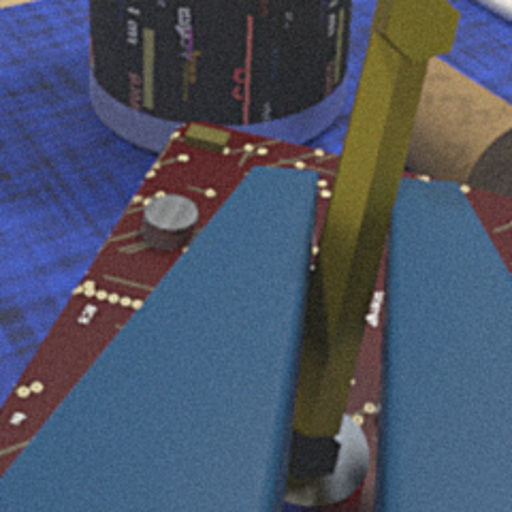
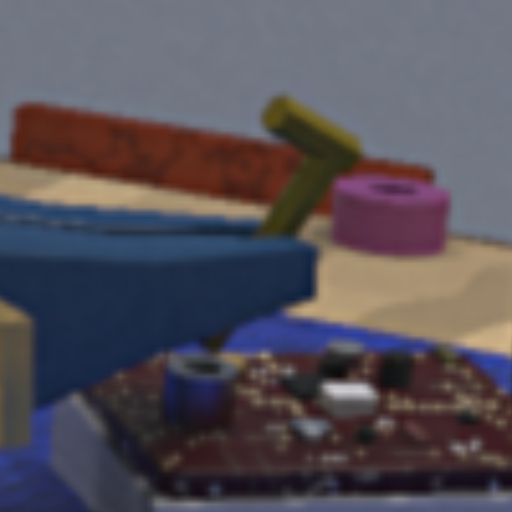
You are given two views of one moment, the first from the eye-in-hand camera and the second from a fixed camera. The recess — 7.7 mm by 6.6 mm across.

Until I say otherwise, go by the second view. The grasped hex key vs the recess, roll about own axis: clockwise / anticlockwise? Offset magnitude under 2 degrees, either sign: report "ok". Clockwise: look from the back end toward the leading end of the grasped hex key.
anticlockwise

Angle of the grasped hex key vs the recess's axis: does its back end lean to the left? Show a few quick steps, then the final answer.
Leading end at x=202, y=345
30 mm back along its center line: x=295, y=205
If it were straight, that would be at x=221, y=184
The difference has a component of 76.7 px to the right
At about 5.68 px/mm, that's 76.7 / 5.68 = 13.5 mm
Its back end leans asin(13.5 / 30) = 27° that way, so its leading end points to the left
So: no

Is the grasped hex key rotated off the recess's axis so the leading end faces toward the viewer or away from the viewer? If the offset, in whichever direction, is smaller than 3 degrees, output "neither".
toward
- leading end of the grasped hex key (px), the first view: x=307, y=425
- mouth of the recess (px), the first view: x=307, y=450
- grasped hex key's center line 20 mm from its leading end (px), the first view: x=354, y=230
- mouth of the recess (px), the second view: x=202, y=366
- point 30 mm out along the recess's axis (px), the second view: x=221, y=205
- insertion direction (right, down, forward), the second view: [-0.14, 0.96, 0.25]
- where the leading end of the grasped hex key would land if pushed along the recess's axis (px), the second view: x=199, y=365
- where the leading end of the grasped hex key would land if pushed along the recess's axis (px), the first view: x=302, y=452
